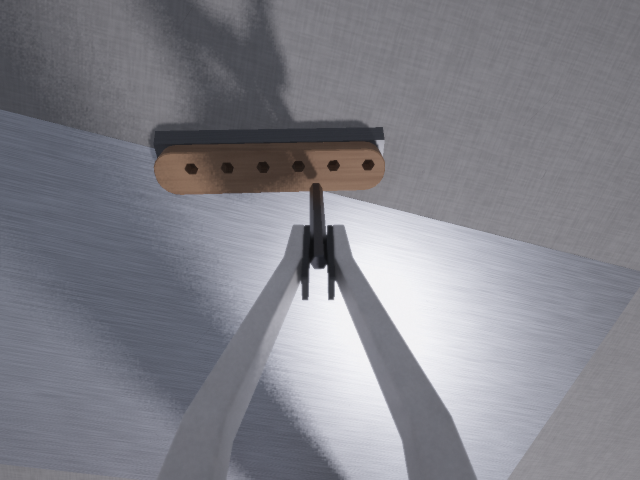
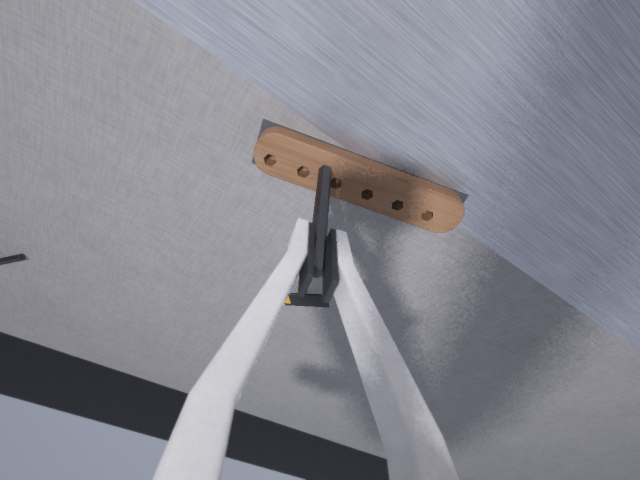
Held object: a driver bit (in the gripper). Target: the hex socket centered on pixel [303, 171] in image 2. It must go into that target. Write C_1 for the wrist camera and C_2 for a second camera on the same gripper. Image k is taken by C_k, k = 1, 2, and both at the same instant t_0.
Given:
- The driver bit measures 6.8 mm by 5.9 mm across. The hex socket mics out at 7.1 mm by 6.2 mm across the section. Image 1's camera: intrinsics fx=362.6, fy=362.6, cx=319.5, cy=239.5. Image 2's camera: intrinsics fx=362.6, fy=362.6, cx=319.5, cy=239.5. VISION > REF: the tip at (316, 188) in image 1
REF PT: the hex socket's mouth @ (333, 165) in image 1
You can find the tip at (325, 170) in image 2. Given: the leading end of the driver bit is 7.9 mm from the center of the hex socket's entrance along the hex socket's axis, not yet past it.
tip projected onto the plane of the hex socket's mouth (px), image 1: (315, 181)
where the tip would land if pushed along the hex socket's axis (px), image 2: (325, 163)
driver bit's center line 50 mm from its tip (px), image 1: (317, 234)
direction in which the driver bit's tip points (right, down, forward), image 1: [-0.03, -0.49, 0.87]
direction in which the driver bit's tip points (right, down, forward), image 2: [0.06, -0.66, 0.75]
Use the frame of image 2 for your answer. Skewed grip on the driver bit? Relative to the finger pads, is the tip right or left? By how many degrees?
right, 1°
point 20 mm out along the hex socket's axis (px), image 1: (337, 183)
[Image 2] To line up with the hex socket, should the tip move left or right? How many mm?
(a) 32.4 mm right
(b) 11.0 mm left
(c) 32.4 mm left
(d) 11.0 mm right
b
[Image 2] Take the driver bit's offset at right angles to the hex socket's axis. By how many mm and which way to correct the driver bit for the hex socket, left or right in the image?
11.0 mm left
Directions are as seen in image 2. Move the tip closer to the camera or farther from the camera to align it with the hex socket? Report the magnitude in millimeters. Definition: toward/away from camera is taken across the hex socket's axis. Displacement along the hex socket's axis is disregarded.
farther, 7.0 mm
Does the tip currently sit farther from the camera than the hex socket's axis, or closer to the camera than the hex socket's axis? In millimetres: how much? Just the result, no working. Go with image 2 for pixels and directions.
closer, 7.0 mm
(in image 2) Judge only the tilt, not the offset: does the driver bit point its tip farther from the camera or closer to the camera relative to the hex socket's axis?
closer
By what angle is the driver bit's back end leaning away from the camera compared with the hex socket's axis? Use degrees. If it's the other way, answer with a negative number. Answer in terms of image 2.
6
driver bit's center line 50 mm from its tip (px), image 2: (319, 234)
